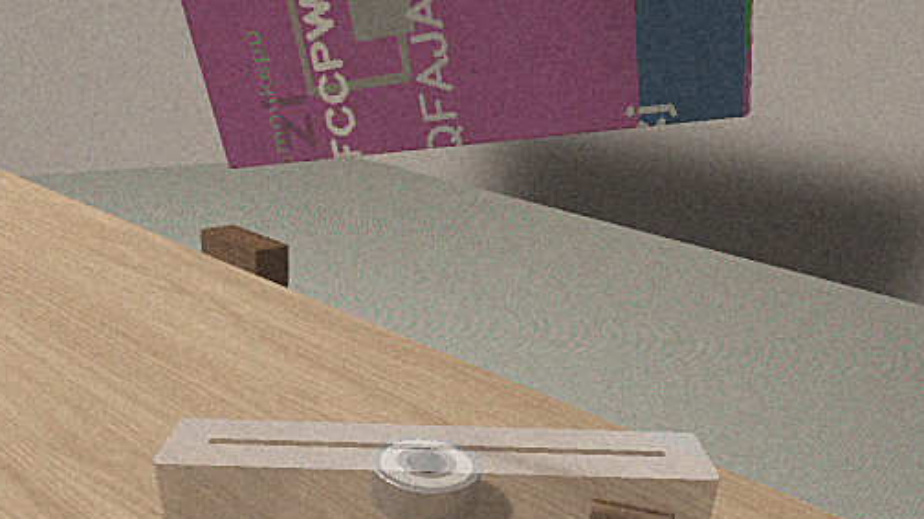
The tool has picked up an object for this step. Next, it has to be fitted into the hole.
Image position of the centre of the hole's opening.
(437, 447)
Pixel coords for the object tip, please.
(441, 147)
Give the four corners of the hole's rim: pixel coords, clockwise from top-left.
(218, 438), (655, 451), (658, 456), (215, 443)
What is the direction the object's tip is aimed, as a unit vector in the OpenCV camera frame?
[0.17, 0.86, 0.48]
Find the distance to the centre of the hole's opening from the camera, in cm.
9.2 cm
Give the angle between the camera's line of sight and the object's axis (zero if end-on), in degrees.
82 deg
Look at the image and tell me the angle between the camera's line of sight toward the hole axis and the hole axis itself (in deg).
61 deg
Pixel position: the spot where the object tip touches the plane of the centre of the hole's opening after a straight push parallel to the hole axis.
(432, 465)
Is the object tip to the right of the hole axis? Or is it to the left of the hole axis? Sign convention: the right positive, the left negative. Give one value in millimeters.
-0.4
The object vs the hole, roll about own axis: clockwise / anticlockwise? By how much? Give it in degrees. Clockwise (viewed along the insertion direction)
Clockwise, 29 deg
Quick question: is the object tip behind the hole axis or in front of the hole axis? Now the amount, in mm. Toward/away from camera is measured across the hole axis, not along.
In front, 4.3 mm
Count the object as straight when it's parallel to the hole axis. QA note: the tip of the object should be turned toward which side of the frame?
Left
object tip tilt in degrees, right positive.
11
